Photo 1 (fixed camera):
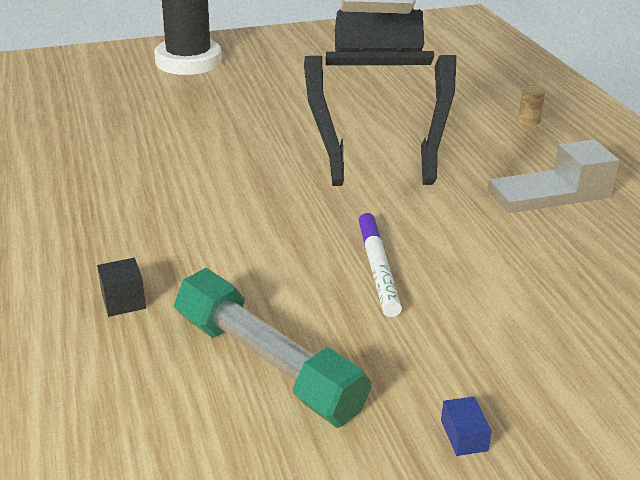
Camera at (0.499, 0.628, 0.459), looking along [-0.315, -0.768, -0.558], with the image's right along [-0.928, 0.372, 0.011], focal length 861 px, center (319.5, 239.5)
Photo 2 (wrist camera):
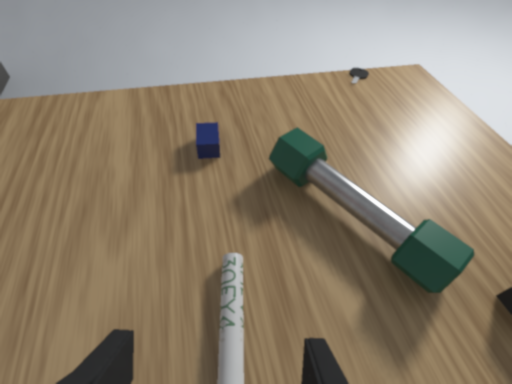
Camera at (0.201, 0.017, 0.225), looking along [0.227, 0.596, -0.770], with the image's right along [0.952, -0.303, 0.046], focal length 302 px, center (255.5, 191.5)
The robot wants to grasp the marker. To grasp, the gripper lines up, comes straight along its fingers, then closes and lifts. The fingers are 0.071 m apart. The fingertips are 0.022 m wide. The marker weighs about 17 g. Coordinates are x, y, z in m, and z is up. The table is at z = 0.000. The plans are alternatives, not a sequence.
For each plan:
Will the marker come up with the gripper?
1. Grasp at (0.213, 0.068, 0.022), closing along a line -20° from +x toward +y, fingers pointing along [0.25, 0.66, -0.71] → No.
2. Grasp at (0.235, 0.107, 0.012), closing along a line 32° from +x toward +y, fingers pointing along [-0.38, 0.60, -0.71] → No.
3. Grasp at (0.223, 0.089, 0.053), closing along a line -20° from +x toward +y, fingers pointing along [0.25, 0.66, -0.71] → No.
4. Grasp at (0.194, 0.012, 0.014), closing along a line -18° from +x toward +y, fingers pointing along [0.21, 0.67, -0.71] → Yes.
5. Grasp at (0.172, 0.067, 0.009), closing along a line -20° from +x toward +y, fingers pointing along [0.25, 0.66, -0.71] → No.
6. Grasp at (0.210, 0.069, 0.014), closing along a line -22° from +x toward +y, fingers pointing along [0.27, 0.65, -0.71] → Yes.
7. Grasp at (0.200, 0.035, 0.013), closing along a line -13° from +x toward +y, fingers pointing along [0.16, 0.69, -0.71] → Yes.
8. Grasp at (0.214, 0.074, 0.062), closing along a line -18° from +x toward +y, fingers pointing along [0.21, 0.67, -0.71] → No.
